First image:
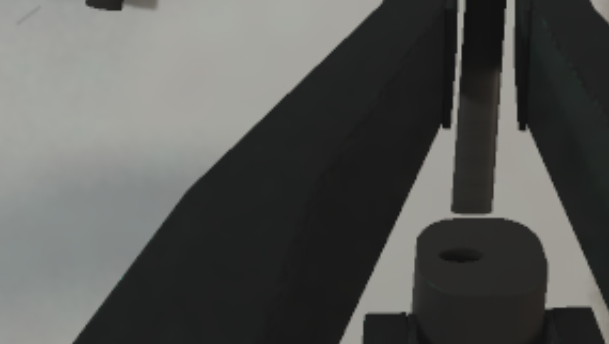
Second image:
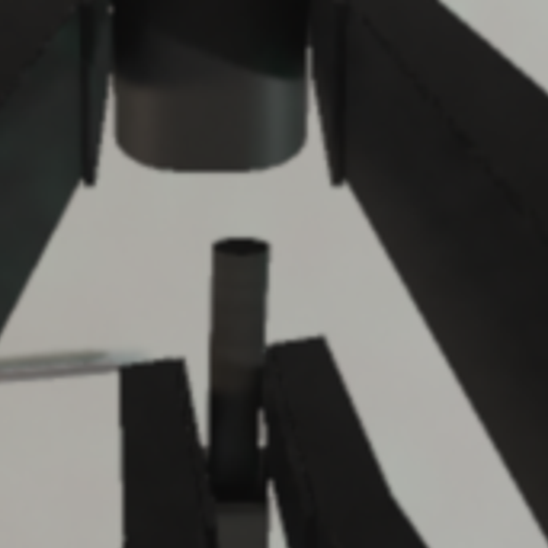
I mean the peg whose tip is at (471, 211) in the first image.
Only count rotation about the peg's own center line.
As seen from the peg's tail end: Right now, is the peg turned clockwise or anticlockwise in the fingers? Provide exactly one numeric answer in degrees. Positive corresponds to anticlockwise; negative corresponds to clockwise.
8
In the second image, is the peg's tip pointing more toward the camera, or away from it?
Toward
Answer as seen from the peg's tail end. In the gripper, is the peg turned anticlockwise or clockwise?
Anticlockwise
